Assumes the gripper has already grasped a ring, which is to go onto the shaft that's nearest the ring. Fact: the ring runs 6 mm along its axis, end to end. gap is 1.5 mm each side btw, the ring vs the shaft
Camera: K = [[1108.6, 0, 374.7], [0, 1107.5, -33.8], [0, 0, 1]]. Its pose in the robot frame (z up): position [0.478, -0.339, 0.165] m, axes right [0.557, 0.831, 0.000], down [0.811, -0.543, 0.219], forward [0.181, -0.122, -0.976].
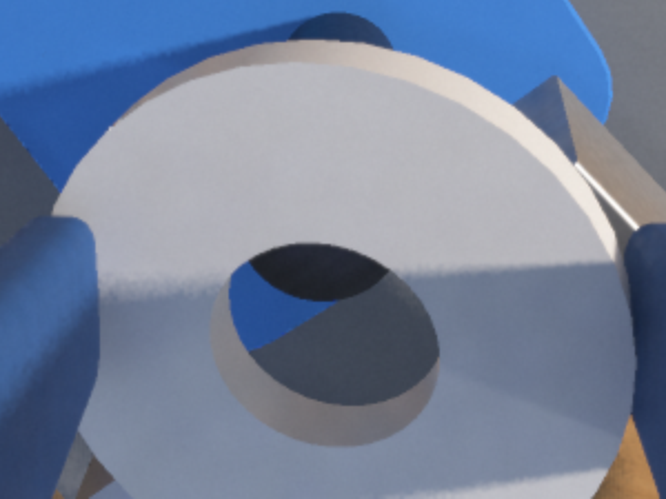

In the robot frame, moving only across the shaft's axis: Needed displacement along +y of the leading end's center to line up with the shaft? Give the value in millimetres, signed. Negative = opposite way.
-0.6
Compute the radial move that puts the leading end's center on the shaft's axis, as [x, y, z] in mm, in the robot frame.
[-2.6, -0.6, 0.0]
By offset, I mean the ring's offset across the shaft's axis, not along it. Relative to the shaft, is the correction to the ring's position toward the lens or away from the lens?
Toward the lens
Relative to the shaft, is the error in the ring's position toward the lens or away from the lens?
Away from the lens
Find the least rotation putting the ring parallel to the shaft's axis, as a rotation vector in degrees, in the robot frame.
[-11, 3, 0]
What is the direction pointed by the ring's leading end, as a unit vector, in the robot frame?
[0.04, 0.18, -0.98]
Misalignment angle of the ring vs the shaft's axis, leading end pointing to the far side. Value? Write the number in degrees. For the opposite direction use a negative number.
-5
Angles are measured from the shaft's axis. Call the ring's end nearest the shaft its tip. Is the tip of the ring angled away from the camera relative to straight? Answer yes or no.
no
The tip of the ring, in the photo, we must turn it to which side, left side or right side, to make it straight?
left
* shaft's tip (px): [322, 224]
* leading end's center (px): [336, 310]
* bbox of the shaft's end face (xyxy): [237, 145, 406, 301]
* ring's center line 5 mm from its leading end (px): [324, 343]
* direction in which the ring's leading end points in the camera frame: [0.18, -0.28, 0.94]
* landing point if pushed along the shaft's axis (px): [341, 241]
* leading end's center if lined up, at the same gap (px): [314, 292]
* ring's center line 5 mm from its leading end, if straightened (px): [334, 340]
